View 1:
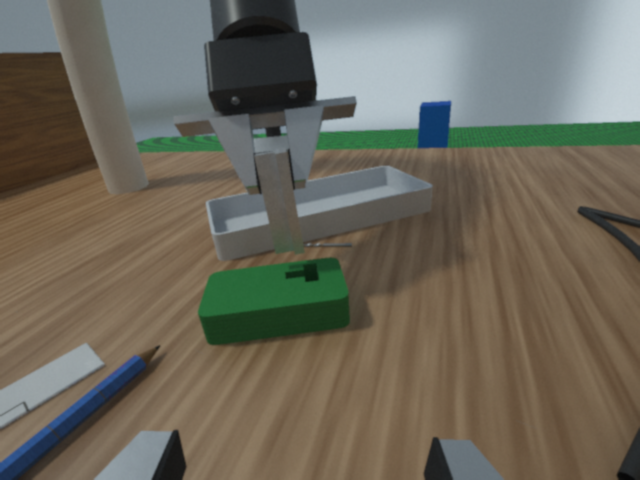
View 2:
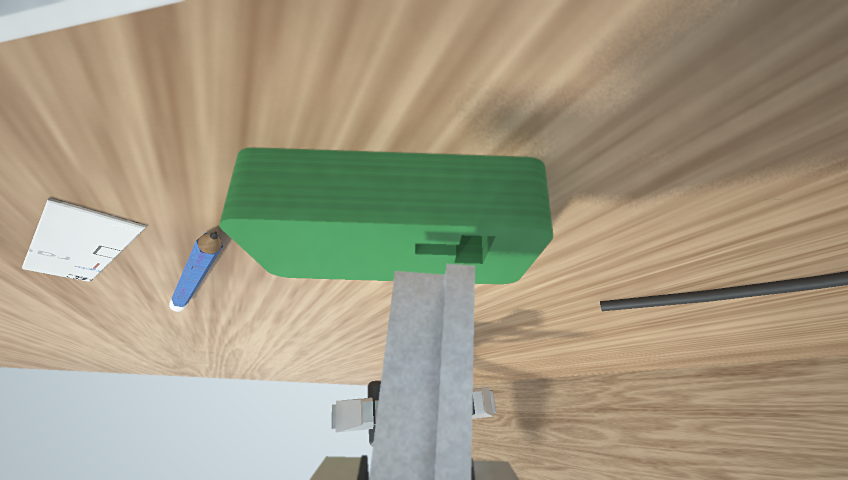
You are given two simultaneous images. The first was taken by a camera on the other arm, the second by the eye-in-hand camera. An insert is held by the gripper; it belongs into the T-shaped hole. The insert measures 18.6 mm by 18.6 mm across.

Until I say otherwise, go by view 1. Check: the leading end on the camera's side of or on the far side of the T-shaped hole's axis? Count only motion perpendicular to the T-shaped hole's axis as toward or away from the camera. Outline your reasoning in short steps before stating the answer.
View 1: leading end at (289, 249), T-shaped hole at (301, 273)
View 2: leading end at (432, 278), T-shaped hole at (452, 250)
Let g be the gap along the axis, d the offset away from view 1's camera, and s the offset to the right in view 1
s ≈ -5.6 mm
In view 1 it looks 16.3 mm out along the axis: 0.84 g + 0.54 d + 0.01 s = 16.3
In view 2 it looks 7.0 mm out along the axis: 0.93 g - 0.37 d + 0.03 s = 7.0
Solving: g = 12.2 mm, d = 11.3 mm
=> Far side

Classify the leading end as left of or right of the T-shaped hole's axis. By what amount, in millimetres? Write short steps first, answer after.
Leading end at (289, 249), T-shaped hole at (301, 273)
Gap along the axis ≈ 12.3 mm
Pushed straight in, it lands at (292, 265)
Its miss has a component of 8.5 px left
Scale that way ≈ 1.52 px/mm
Offset = 8.5 / 1.52 = 5.6 mm
=> Left, 5.6 mm

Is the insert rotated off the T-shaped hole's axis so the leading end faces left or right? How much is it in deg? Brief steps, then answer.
Leading end at (289, 249)
50 mm back along its center line: (274, 175)
If it were straight, that would be at (279, 175)
The difference has a component of 4.5 px left
At about 1.69 px/mm, that's 4.5 / 1.69 = 2.7 mm
Its rear end leans asin(2.7 / 50) = 3° that way, so its leading end points right
=> Right, 3 degrees

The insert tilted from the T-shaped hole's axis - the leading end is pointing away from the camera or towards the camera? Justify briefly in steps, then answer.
Leading end at (289, 249)
50 mm back along its center line: (274, 175)
If it were straight, that would be at (279, 175)
The difference has a component of 1.9 px away from the camera
At about 0.47 px/mm, that's 1.9 / 0.47 = 4.0 mm
Its rear end leans asin(4.0 / 50) = 5° that way, so its leading end points towards the camera
=> Towards

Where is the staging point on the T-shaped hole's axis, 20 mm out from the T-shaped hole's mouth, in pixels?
(298, 246)

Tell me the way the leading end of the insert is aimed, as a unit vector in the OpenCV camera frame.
[0.16, 0.91, 0.39]

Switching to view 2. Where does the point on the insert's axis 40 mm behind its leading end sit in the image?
(419, 463)

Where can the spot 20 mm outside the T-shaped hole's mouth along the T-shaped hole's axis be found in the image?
(452, 319)

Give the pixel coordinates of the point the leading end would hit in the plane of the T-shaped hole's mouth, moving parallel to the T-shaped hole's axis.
(433, 233)

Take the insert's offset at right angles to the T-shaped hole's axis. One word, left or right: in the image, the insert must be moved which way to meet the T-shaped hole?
right

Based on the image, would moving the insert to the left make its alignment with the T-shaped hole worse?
Yes
